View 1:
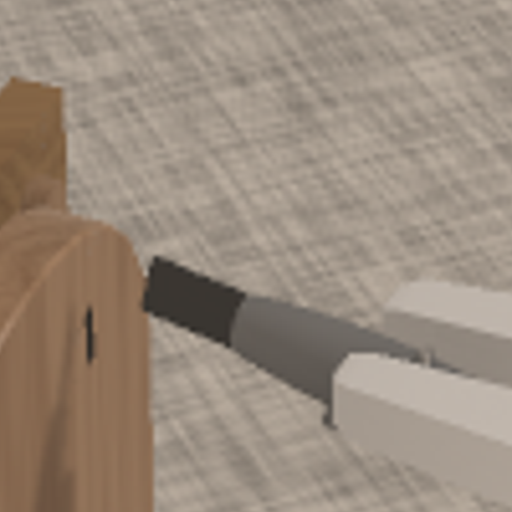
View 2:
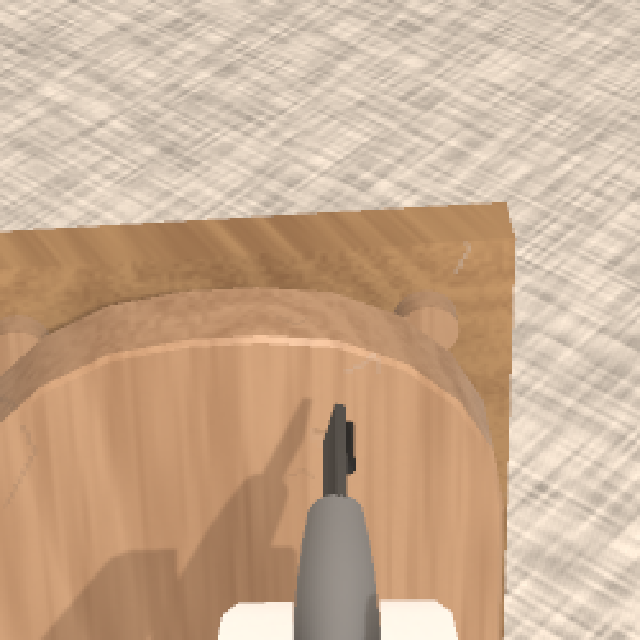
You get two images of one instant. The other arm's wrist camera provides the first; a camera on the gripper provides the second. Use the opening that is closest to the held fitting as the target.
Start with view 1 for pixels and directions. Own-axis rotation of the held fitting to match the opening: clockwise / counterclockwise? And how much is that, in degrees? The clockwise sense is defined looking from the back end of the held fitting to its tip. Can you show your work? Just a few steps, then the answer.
Across its tip, its midline runs from (141, 308) to (153, 255)
Matched to the opening, that would run from (144, 305) to (150, 258)
So it's rolled about 13° clockwise
So: 13° counterclockwise
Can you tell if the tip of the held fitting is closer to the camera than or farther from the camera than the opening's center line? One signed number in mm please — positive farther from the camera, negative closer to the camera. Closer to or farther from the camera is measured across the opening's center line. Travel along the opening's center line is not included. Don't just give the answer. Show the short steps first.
View 1: tip at (147, 282), opening at (89, 335)
View 2: tip at (333, 424), opening at (345, 448)
Let g be the gap along the axis, d the offset away from view 1's camera, and s the offset downward in view 1
s ≈ -5.1 mm
In view 1 it looks 3.5 mm out along the axis: 0.94 g + 0.34 d = 3.5
In view 2 it looks -0.7 mm across the axis (right is positive): 0.72 d - 0.69 s = -0.7
Solving: g = 5.8 mm, d = -5.9 mm
So: -5.9
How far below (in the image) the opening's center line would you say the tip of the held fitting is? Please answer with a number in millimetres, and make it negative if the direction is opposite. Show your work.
Tip at (147, 282), opening at (89, 335)
Gap along the axis ≈ 5.8 mm
Pushed straight in, it lands at (80, 265)
Its miss has a component of 65.3 px up in the image
Scale that way ≈ 12.69 px/mm
Offset = 65.3 / 12.69 = 5.1 mm
So: -5.1
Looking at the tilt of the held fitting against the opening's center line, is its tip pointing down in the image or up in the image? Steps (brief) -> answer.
Tip at (147, 282)
10 mm back along its center line: (260, 330)
If it were straight, that would be at (264, 311)
The difference has a component of 19.1 px down in the image
At about 13.05 px/mm, that's 19.1 / 13.05 = 1.5 mm
Its back end leans asin(1.5 / 10) = 9° that way, so its tip points up in the image
So: Up
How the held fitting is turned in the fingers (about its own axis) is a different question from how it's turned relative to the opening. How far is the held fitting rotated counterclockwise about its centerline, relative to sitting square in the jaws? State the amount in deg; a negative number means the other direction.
-13
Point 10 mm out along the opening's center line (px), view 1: (203, 364)
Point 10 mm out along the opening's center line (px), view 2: (356, 541)
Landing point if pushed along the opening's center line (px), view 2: (327, 372)
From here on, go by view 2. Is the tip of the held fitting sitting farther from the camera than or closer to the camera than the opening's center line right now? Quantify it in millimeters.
7.8 mm closer
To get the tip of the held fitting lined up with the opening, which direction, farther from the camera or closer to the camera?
Farther
